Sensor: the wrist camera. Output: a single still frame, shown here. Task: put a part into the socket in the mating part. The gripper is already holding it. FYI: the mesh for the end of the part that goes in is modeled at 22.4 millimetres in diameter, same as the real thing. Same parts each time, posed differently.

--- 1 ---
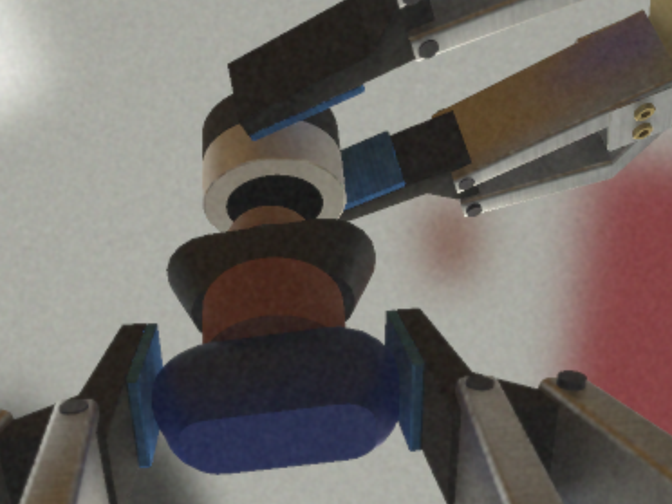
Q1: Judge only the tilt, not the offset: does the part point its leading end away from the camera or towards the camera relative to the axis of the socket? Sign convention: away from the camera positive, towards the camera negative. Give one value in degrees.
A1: 16

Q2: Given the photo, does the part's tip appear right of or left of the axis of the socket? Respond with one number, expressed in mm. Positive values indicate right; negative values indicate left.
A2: -1.8

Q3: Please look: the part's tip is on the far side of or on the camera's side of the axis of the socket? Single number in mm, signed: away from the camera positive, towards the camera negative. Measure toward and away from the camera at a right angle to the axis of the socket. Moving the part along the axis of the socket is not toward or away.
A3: -1.1

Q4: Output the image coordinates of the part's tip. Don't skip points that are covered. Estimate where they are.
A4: (270,239)

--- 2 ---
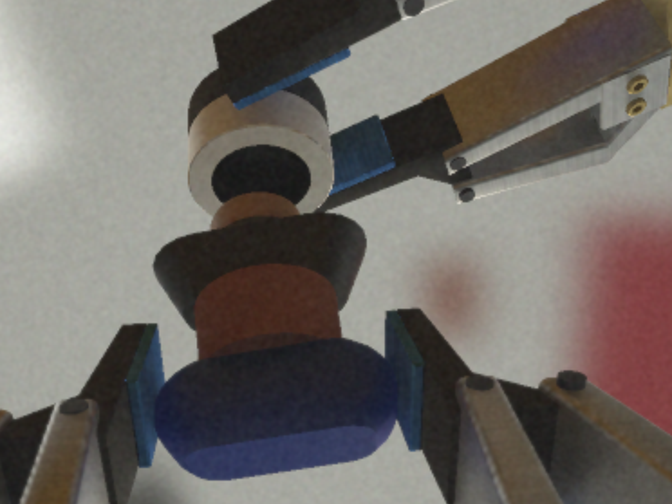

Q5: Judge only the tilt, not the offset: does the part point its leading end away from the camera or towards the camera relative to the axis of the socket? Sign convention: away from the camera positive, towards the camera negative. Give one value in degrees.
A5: 0

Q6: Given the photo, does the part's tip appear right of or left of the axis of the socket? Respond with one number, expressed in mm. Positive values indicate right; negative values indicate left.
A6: -1.9

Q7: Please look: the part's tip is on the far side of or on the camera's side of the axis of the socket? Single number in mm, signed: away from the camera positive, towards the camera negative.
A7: -0.6

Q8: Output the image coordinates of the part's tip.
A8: (256,222)

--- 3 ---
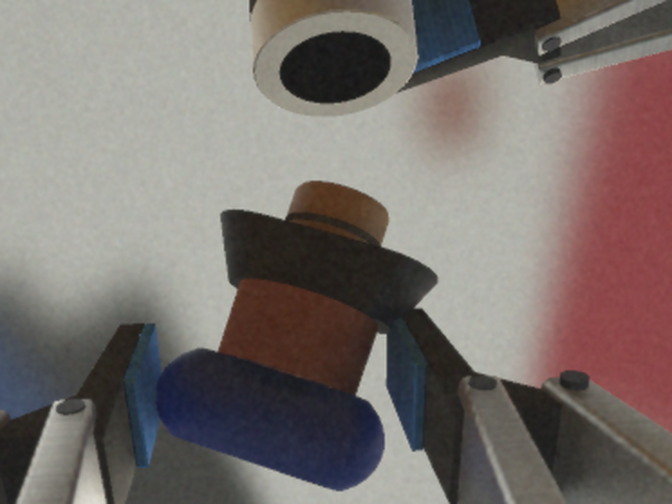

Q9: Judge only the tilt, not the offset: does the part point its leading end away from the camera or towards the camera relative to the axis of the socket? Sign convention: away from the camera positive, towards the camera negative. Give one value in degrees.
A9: -5

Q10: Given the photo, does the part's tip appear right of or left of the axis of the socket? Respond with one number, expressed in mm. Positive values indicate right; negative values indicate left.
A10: -0.8

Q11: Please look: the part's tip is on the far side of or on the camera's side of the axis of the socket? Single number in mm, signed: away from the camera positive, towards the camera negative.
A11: 5.2

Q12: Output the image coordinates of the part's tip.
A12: (343,203)

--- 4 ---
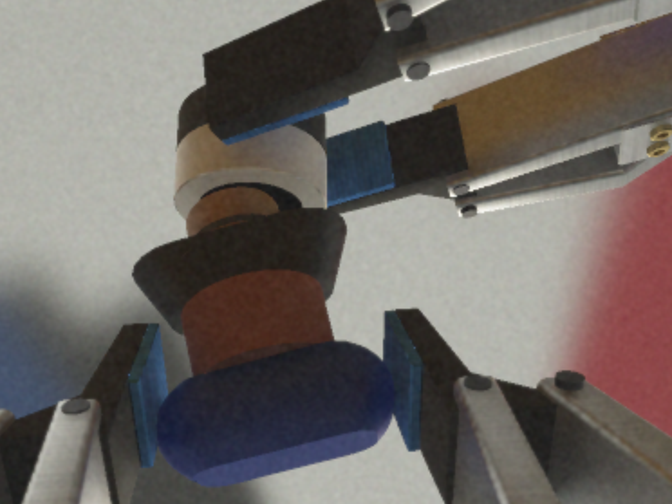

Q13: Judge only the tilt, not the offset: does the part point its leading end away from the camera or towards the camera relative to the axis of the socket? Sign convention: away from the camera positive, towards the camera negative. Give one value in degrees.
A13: 8

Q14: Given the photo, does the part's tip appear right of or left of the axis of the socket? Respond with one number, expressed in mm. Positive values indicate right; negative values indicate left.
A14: -4.6

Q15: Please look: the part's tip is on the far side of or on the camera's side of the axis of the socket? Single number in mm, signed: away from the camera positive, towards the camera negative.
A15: -3.6

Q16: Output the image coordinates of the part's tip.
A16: (231,215)

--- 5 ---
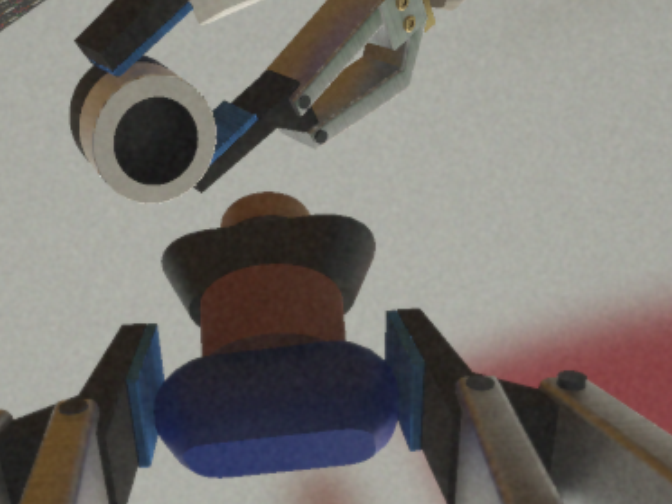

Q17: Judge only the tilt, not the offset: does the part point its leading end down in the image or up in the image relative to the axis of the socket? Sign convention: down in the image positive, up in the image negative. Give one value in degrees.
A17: -23

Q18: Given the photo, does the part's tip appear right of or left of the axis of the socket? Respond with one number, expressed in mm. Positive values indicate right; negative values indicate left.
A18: 8.6

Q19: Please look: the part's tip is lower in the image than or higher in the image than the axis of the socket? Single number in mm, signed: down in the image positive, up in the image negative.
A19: 4.1

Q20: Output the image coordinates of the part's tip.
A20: (266,221)

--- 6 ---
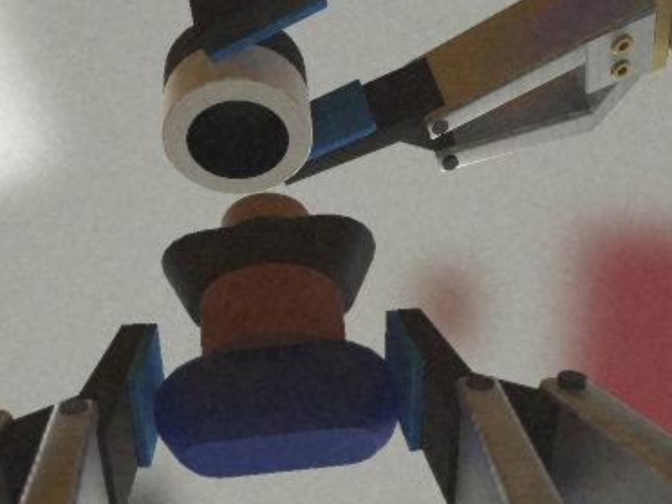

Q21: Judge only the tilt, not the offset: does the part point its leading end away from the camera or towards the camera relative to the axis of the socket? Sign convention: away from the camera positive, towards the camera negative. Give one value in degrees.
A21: 0

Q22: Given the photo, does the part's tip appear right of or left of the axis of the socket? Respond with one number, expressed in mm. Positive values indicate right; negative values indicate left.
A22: 5.9

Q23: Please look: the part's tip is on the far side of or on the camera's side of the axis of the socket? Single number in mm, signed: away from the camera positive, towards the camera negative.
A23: 8.1

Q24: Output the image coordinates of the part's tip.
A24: (266,222)

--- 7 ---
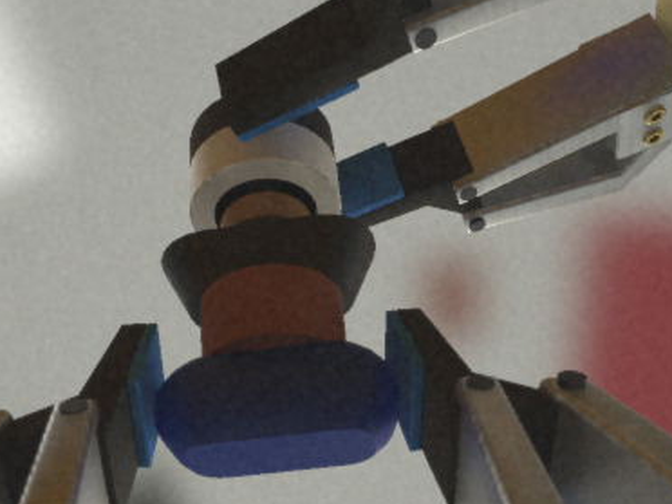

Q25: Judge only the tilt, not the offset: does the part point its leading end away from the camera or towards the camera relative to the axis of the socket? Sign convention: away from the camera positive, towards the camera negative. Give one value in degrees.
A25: 0

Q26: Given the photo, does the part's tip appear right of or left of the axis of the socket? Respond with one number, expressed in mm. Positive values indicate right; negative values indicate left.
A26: 0.0

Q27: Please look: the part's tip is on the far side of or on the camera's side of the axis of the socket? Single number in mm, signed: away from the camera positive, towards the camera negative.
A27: 0.0

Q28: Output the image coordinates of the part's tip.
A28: (266,221)

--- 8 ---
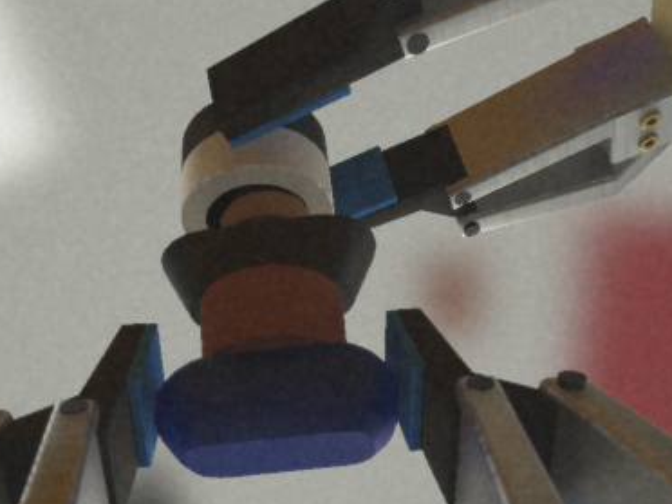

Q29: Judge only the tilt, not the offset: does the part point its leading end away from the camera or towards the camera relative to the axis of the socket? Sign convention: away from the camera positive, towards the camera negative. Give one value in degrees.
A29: -1

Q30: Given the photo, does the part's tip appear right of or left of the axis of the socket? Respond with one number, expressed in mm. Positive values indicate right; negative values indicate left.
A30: 2.0

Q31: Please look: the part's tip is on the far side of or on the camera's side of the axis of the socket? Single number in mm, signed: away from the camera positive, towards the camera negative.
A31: -0.2

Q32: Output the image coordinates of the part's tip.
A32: (266,220)
